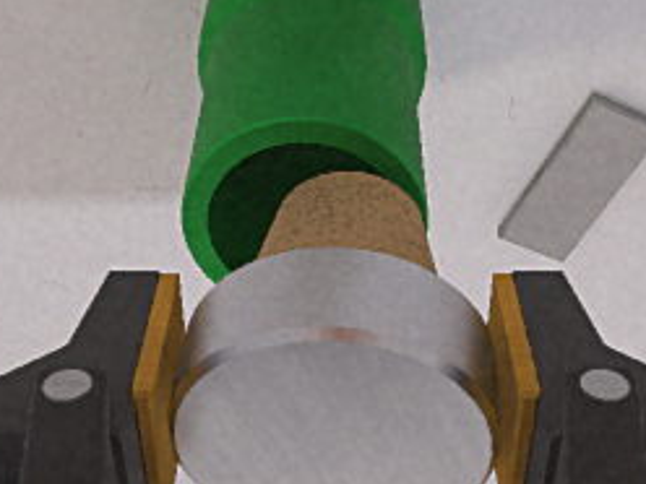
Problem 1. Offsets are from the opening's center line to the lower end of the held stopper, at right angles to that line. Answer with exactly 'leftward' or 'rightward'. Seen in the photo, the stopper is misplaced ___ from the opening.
rightward
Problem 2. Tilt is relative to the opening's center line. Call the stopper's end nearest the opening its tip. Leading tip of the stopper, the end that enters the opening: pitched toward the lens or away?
Toward the lens
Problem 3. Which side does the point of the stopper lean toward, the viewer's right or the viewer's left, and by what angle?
The viewer's right, 3°
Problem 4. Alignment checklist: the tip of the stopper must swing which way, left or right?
left
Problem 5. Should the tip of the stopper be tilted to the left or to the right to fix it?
The tip should be tilted to the left.
